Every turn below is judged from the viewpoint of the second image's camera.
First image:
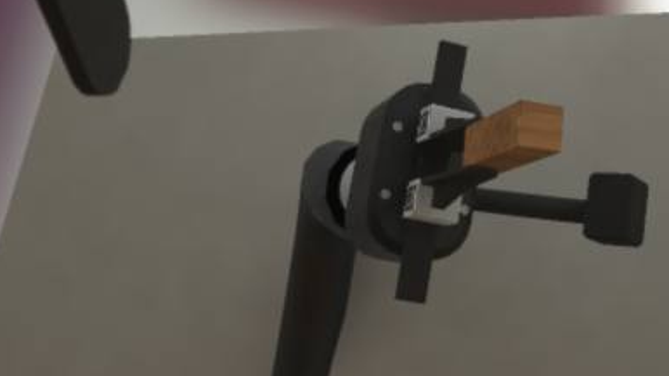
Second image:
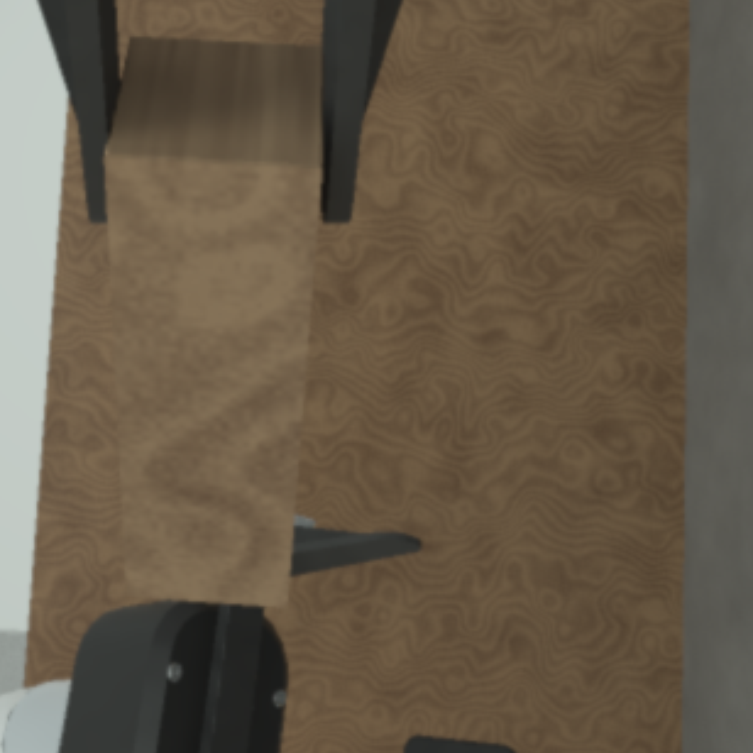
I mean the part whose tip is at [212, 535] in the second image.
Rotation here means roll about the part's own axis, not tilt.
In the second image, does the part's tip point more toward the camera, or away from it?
away
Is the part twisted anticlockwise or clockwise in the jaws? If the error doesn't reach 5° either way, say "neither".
neither
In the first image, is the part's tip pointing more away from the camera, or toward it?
toward
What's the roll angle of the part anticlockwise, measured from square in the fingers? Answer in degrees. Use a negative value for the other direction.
-4.0
